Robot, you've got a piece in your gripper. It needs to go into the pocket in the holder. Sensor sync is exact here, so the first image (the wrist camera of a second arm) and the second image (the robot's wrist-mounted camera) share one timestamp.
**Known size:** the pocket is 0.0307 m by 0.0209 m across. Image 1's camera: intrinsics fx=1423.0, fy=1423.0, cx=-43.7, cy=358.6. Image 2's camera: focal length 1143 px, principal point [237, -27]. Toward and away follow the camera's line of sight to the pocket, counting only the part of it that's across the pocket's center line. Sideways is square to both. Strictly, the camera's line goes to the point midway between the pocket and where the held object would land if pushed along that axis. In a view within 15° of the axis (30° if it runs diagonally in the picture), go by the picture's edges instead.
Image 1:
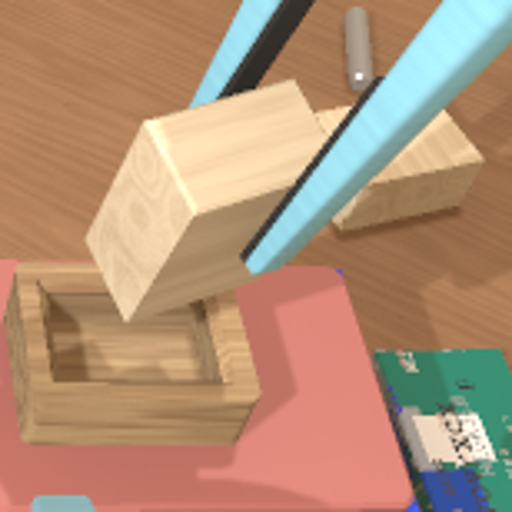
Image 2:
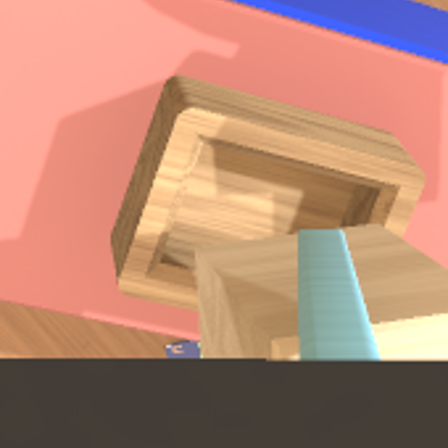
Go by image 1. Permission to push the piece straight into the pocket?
Not yet. Tilt the piece's rear end 6° left and 12° to the far side, pivoting on its leading end. Twist it 20° clockwise, as seen from its rear end. Shift the piece 1.9 mm left. Then guide it straight in.
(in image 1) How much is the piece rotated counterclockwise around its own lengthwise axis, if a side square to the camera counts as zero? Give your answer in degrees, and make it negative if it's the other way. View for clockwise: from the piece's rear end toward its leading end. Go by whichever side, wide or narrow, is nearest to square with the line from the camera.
-35
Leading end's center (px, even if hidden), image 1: [171, 261]
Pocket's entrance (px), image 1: [135, 329]
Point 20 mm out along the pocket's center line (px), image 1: [161, 258]
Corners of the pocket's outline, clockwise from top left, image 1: [47, 285], [204, 287], [226, 375], [62, 373]
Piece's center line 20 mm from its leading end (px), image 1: [207, 204]
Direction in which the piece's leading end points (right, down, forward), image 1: [-0.16, 0.40, 0.90]
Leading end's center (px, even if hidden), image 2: [290, 293]
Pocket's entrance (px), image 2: [274, 231]
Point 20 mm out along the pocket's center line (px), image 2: [305, 298]
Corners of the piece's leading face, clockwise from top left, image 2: [198, 249], [372, 227], [377, 334], [205, 361]
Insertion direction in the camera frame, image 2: [-0.19, -0.26, 0.95]
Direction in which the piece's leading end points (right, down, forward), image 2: [-0.25, -0.03, 0.97]
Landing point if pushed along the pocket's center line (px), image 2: [261, 229]
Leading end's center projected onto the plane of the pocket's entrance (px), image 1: [146, 329]
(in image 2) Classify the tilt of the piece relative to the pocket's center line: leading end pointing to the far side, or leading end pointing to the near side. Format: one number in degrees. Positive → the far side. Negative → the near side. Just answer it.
11
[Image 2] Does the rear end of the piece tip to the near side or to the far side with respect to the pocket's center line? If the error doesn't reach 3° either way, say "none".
Near side
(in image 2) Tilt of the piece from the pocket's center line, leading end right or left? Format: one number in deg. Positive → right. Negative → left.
-9
